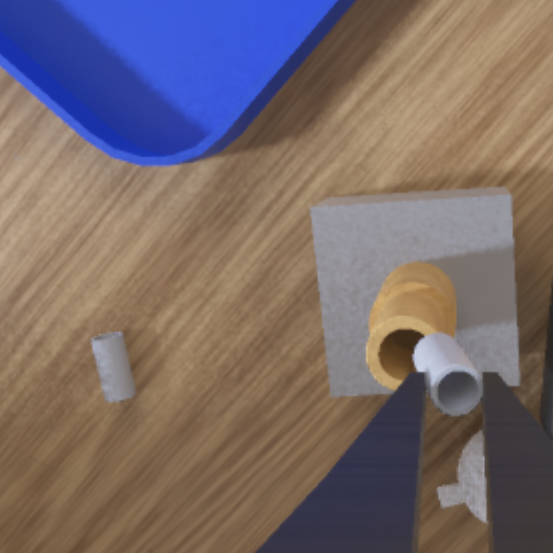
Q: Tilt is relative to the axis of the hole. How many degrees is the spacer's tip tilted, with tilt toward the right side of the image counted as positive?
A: -11°

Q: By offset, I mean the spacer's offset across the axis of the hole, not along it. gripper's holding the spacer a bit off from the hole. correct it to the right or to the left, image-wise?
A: to the left

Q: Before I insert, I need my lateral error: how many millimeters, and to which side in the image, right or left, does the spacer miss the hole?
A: 6 mm, right

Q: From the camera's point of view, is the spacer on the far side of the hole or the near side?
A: The near side
